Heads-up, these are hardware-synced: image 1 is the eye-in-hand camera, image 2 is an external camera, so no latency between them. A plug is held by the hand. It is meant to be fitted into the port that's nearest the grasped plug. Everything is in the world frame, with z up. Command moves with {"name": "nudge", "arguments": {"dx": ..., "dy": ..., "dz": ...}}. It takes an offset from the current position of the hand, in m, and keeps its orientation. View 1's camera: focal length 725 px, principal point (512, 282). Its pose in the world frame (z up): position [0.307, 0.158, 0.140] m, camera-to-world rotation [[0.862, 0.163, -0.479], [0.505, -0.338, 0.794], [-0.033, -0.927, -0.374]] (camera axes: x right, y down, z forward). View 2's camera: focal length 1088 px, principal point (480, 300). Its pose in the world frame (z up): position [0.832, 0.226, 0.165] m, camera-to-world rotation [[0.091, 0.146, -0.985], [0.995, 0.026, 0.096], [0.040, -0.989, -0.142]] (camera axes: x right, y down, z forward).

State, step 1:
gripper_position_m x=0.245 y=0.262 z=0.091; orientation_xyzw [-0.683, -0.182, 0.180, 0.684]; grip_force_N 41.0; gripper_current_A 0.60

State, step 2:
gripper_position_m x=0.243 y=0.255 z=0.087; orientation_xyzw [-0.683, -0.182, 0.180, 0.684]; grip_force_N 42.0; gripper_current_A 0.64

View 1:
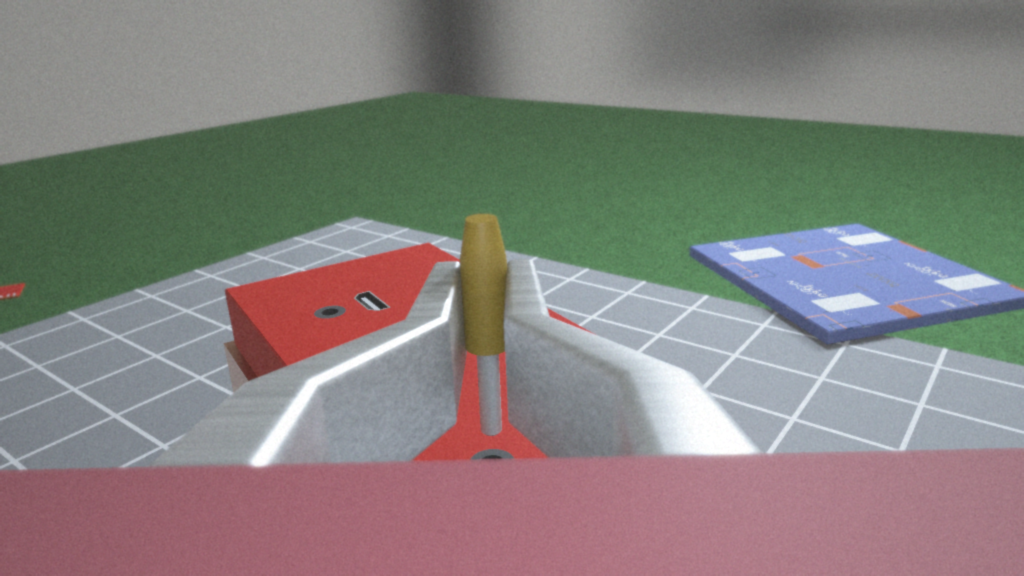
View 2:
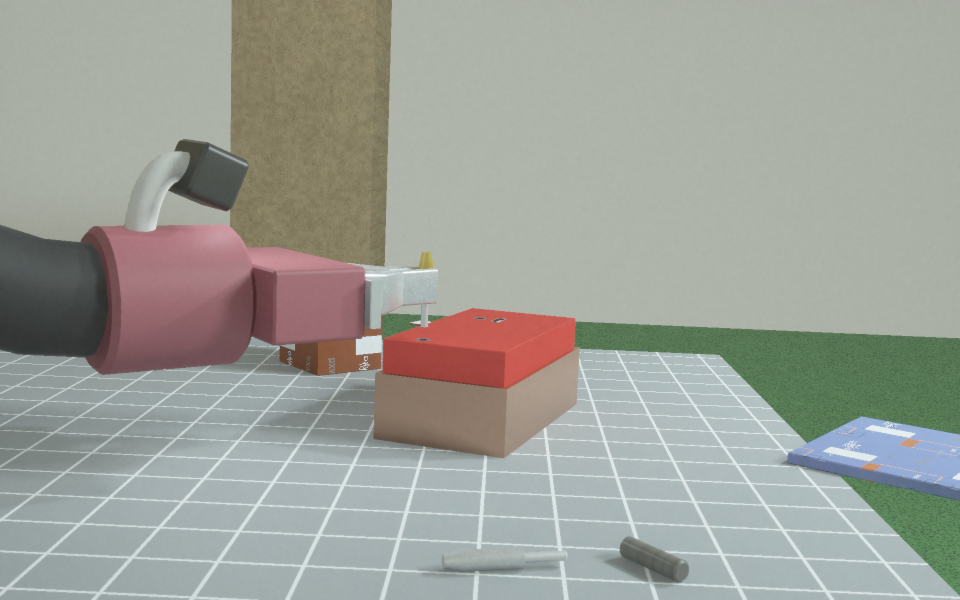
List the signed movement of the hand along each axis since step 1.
x=-0.002 y=-0.007 z=-0.004
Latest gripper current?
0.64 A
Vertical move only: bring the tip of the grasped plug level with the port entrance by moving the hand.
{"name": "nudge", "arguments": {"dx": 0.000, "dy": 0.000, "dz": -0.007}}
